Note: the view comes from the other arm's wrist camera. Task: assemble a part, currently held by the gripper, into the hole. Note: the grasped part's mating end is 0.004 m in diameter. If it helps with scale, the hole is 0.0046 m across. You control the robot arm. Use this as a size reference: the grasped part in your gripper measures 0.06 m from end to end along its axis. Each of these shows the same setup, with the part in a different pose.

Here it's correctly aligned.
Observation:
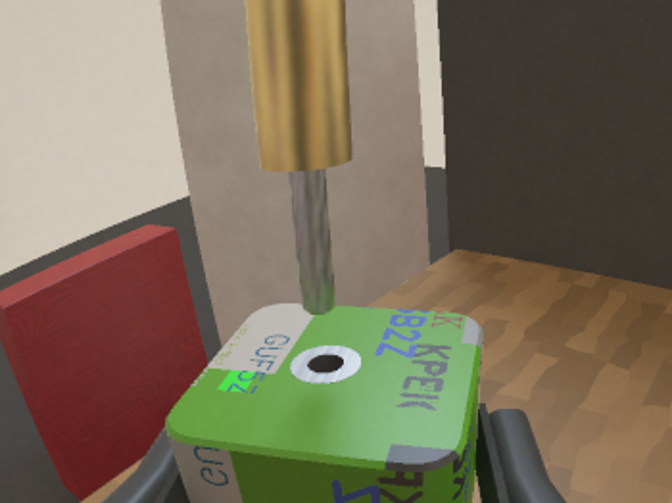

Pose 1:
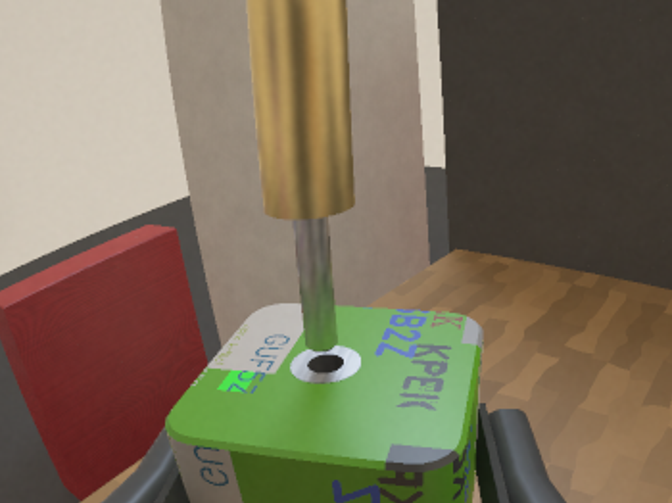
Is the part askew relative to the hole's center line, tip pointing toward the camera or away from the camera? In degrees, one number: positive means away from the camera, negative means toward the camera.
0
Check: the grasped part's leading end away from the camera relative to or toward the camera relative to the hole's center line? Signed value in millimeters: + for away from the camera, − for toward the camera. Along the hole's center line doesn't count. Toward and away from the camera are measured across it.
0.1
